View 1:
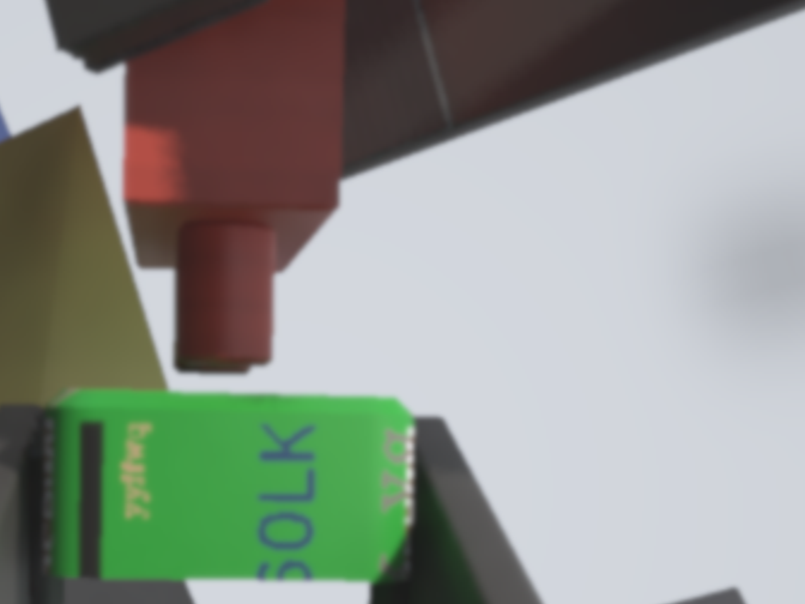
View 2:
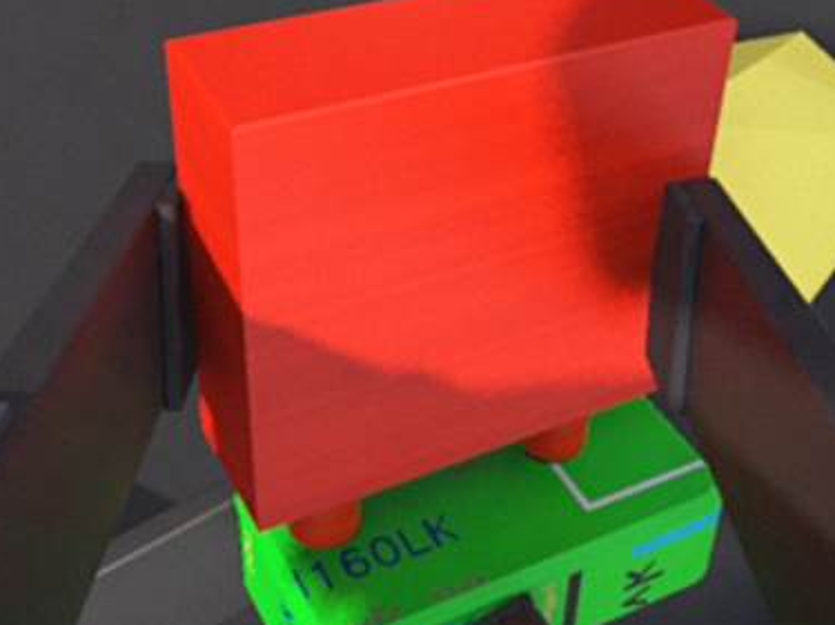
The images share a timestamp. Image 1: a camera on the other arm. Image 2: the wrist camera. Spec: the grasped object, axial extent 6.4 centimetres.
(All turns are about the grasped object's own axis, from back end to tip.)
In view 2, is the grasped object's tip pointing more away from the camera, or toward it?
Away
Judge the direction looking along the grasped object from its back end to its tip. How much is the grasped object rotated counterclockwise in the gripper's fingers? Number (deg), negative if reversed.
26.7
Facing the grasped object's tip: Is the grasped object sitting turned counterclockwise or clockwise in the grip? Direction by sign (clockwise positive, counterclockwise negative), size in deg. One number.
26.7
